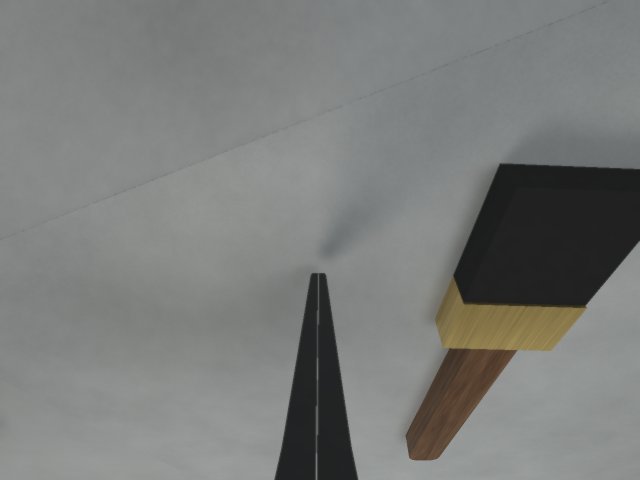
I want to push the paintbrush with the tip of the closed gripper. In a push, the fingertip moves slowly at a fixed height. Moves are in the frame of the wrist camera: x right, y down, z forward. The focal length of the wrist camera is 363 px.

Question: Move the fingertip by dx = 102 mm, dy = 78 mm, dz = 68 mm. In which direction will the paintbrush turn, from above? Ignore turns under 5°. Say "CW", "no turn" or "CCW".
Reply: CCW

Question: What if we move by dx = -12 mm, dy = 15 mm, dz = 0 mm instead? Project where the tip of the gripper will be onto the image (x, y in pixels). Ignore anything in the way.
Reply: (282, 321)

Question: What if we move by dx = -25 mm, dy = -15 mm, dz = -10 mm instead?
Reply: (236, 230)

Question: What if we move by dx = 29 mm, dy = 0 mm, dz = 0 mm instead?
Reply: (405, 276)
